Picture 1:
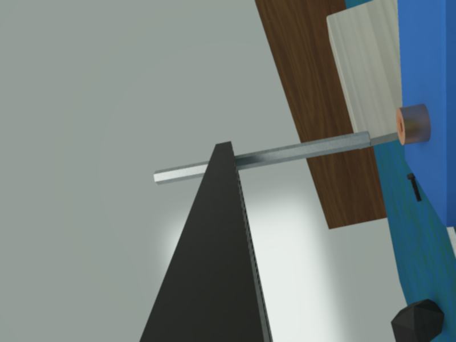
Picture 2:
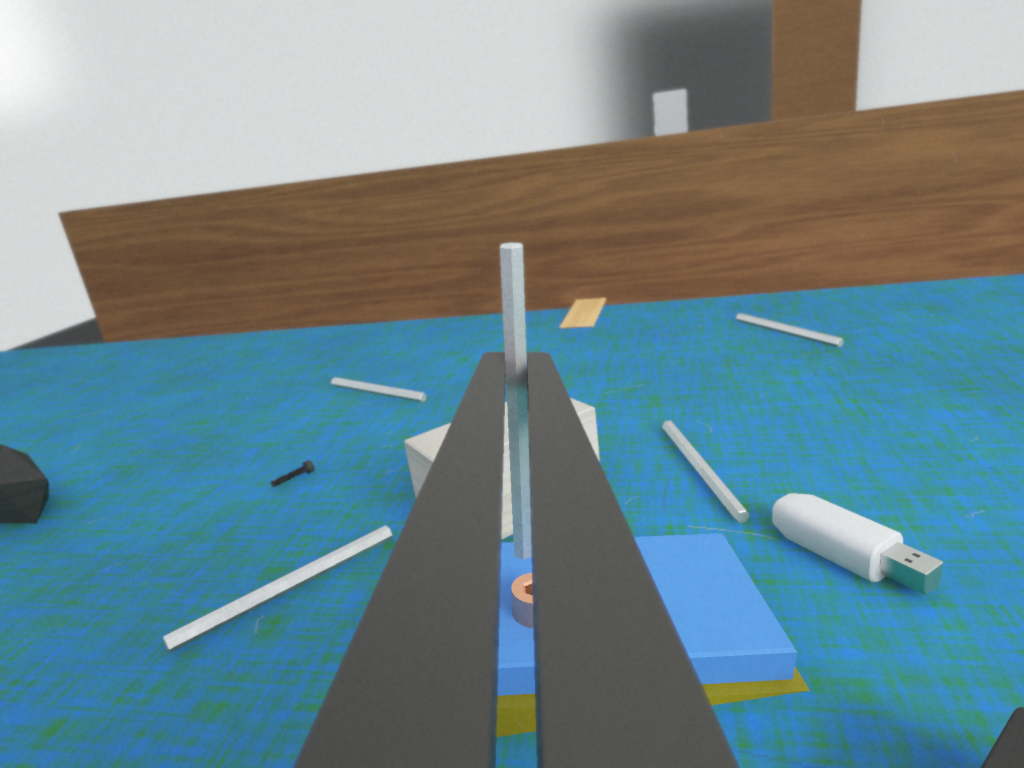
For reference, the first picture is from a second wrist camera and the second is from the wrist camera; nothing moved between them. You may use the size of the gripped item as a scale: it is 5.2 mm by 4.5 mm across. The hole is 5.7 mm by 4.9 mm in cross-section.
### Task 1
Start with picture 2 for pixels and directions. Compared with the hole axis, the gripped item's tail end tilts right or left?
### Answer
left

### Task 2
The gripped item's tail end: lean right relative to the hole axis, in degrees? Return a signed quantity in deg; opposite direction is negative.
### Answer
-1.6

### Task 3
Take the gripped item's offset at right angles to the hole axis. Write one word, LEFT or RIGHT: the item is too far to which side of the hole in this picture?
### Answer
LEFT

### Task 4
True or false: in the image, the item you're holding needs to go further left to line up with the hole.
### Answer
False

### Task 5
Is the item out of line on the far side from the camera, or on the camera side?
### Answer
On the far side from the camera, 0.6 mm.

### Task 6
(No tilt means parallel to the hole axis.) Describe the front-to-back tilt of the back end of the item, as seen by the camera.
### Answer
Leaning toward the camera
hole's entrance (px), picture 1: x=400, y=126
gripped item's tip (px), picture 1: x=369, y=138
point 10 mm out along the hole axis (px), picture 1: x=366, y=131
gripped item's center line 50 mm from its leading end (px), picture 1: x=219, y=166
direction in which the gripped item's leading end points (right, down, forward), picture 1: [0.96, -0.18, -0.21]
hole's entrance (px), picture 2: x=535, y=587
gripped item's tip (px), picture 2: x=523, y=553
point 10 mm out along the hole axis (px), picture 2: x=535, y=552
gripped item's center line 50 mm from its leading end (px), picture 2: x=515, y=358
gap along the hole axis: 9.3 mm
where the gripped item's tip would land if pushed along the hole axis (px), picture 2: x=523, y=586
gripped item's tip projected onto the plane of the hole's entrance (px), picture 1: x=400, y=133
